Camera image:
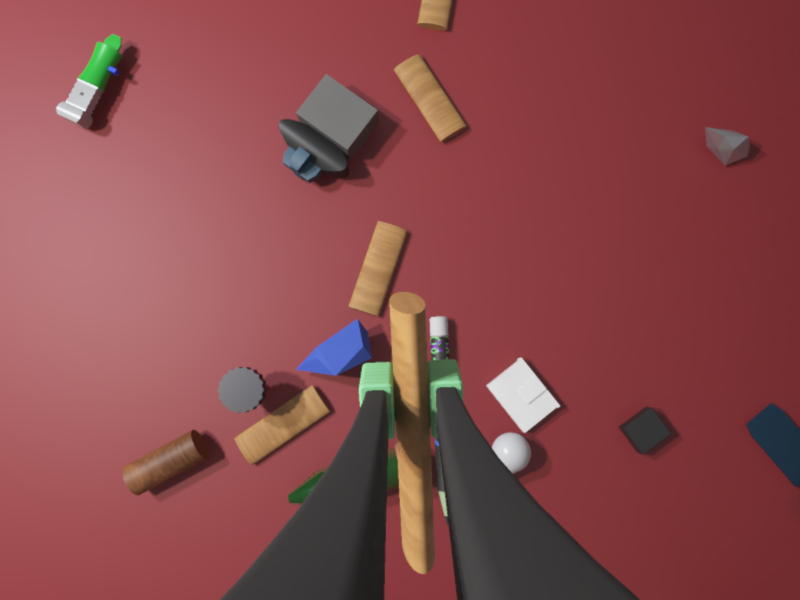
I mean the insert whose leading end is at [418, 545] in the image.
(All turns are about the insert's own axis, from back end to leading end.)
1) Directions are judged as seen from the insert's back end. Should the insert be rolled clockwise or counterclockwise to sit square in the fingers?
Clockwise
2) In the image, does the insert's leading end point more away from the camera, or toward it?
Away
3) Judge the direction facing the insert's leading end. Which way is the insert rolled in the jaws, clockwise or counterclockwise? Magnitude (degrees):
6° clockwise
